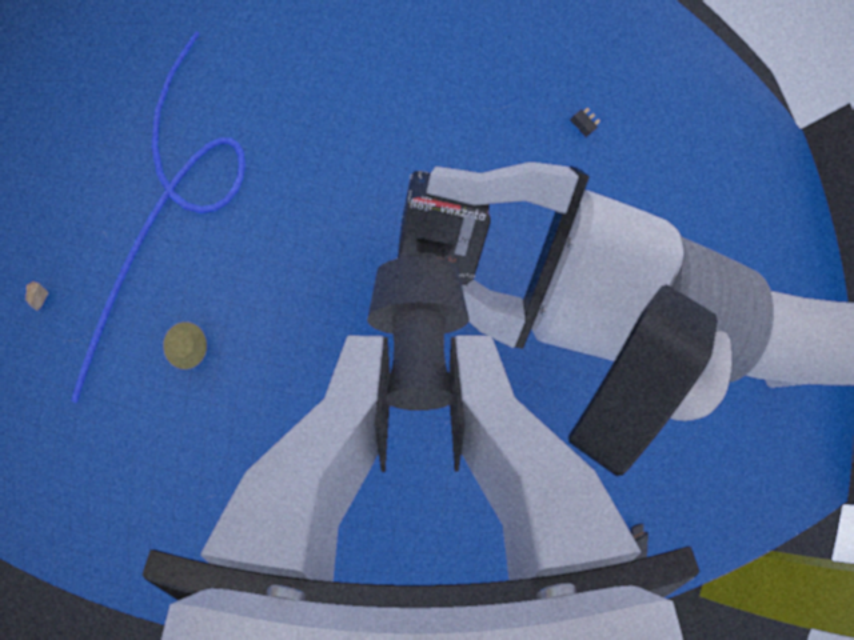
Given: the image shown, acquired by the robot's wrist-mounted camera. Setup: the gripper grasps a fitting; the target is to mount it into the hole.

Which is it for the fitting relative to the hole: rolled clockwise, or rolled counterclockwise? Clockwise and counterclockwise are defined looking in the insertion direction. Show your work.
Across its leading end, its midline runs from (400, 259) to (434, 259)
Matched to the hole, that would run from (400, 256) to (434, 262)
So it's rolled about 11° counterclockwise
=> counterclockwise
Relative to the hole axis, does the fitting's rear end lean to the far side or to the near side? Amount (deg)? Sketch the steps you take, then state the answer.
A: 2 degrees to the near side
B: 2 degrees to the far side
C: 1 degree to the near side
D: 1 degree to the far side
If it were straight, the fitting would be seen about 25° from end-on
It's seen about 23° from end-on
Its rear end leans 25 - 23 = 2° to the near side, so its leading end points to the far side
=> A
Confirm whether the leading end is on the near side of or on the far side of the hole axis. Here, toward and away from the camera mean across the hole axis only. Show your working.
Leading end at (417, 259), hole at (433, 248)
Gap along the axis ≈ 12.2 mm
Pushed straight in, it lands at (417, 246)
Its miss has a component of 2.2 px to the near side
Scale that way ≈ 2.13 px/mm
Offset = 2.2 / 2.13 = 1.0 mm
=> near side
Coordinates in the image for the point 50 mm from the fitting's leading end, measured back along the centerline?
(418, 326)
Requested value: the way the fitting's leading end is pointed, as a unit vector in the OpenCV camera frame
[-0.03, -0.52, 0.85]
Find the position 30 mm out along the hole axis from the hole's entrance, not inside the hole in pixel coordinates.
(436, 281)
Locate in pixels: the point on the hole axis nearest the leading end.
(434, 260)
